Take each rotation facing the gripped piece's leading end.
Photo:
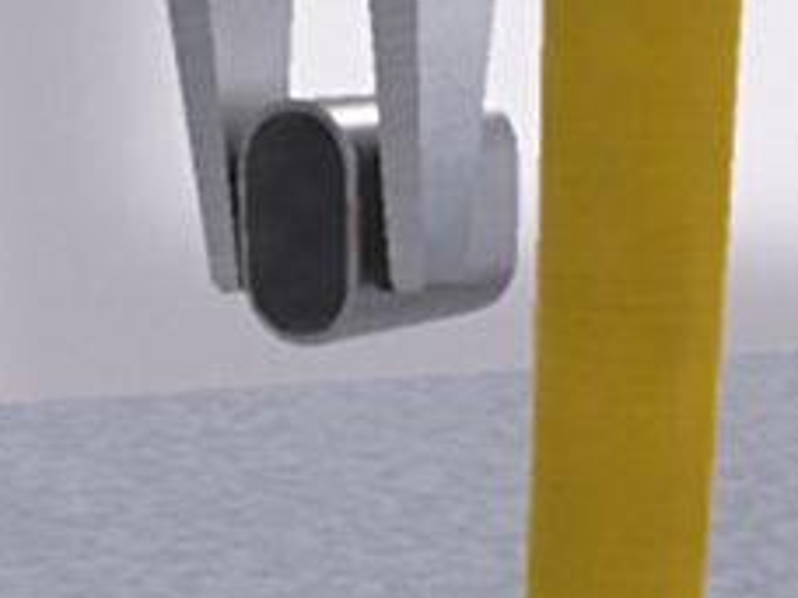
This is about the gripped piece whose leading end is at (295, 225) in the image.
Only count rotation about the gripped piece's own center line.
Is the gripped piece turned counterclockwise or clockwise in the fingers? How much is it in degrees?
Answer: Clockwise, 4.7°

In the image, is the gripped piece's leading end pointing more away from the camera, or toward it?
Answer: Toward
